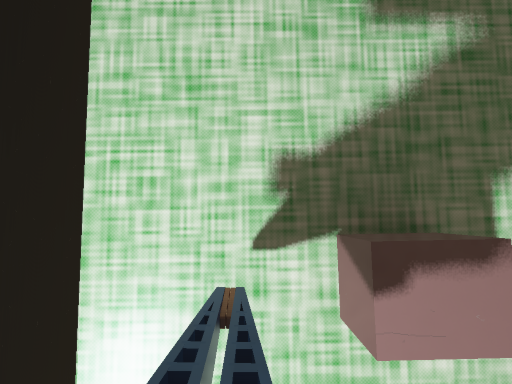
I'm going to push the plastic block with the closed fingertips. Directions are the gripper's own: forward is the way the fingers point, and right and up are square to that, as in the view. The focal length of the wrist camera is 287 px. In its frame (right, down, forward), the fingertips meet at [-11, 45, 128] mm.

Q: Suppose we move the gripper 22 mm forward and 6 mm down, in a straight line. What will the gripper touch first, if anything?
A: Nothing

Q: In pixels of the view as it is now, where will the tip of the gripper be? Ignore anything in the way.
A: [234, 281]

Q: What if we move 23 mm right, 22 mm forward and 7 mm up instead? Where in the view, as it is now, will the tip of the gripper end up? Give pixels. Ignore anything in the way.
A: [278, 259]
